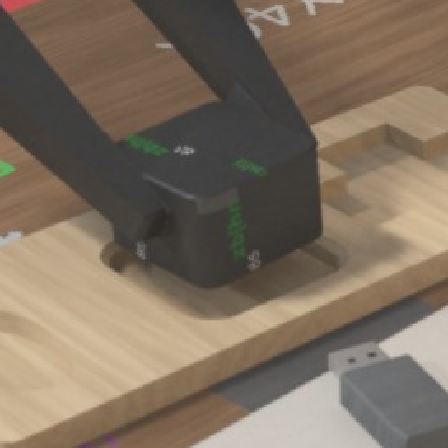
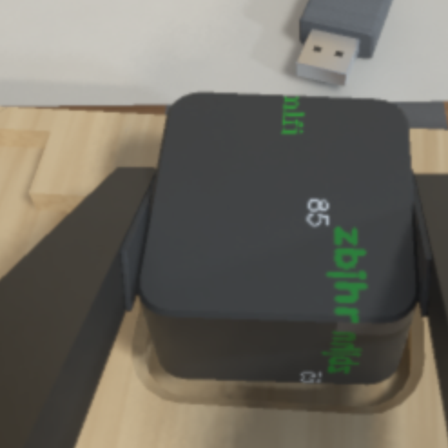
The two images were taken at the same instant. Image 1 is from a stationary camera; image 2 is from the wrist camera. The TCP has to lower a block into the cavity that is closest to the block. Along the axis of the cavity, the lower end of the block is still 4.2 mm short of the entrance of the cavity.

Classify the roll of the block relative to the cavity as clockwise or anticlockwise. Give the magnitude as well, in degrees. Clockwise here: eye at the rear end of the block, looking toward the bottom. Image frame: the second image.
2 deg anticlockwise
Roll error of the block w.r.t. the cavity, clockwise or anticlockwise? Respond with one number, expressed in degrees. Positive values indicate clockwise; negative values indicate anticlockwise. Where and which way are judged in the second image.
-2
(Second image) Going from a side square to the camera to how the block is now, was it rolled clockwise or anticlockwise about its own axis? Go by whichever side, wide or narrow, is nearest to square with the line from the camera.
Clockwise
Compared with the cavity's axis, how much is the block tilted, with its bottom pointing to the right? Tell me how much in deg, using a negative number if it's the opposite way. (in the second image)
-1
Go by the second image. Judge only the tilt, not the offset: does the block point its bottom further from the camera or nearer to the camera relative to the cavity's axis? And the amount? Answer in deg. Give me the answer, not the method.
2 deg further
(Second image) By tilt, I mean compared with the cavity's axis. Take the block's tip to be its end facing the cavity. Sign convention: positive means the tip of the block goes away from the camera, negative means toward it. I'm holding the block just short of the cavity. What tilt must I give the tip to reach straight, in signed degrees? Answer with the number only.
-2
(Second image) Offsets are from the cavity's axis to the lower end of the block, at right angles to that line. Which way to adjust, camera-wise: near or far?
Far.
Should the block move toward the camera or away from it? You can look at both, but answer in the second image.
away
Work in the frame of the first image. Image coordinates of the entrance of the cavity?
(224, 255)
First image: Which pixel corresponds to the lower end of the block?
(218, 237)
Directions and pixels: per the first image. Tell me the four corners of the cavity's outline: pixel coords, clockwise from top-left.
(94, 252), (239, 194), (355, 258), (207, 323)
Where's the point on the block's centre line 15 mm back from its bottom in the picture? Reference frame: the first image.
(213, 184)
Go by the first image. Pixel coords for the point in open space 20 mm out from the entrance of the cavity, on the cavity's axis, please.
(220, 184)
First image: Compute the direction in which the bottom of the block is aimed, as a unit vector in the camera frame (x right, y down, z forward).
[0.04, 0.83, 0.55]
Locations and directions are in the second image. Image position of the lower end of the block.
(283, 270)
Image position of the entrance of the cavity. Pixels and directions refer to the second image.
(285, 270)
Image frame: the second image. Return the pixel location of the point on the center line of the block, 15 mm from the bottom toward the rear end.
(283, 227)
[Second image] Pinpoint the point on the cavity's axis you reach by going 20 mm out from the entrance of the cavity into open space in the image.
(283, 210)
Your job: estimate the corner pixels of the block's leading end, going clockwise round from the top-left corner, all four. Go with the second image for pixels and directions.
(187, 174), (388, 182), (397, 383), (156, 375)
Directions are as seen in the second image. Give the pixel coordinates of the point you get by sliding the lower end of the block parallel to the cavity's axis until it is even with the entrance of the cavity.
(283, 281)
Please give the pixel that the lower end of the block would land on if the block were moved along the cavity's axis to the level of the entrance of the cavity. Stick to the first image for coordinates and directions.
(219, 252)
